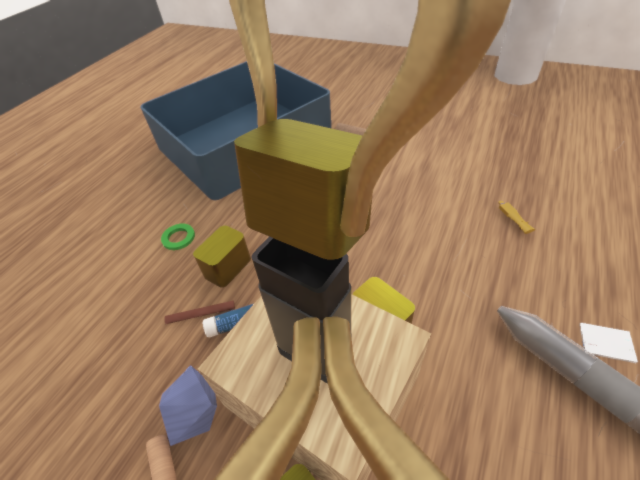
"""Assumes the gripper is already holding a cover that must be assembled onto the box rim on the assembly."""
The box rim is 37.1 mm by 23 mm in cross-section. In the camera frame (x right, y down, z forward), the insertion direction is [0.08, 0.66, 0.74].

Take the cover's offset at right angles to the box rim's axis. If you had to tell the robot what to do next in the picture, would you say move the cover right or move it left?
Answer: I'd say move it left.
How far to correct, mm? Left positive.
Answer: 5.0 mm
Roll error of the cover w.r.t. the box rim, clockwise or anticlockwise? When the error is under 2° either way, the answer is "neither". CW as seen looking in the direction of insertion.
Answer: neither
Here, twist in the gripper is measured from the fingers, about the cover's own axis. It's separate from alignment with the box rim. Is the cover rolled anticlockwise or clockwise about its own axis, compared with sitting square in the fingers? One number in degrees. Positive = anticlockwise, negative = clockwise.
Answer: +24
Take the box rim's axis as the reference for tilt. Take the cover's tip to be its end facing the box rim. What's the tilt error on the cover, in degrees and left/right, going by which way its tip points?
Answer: 5° left
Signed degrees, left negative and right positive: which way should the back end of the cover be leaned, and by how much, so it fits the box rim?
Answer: -5°
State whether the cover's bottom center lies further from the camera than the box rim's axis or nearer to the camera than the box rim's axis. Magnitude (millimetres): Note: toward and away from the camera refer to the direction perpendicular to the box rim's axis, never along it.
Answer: 2.9 mm nearer
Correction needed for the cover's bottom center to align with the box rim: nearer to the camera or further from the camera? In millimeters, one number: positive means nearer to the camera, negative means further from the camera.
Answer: -2.9
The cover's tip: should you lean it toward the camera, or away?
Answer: away
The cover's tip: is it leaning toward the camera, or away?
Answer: toward
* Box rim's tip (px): [299, 256]
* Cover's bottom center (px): [307, 224]
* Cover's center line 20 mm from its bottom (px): [305, 175]
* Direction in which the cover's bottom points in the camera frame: [0.02, 0.79, 0.61]
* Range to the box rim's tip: 16.0 cm
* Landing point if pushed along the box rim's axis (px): [312, 260]
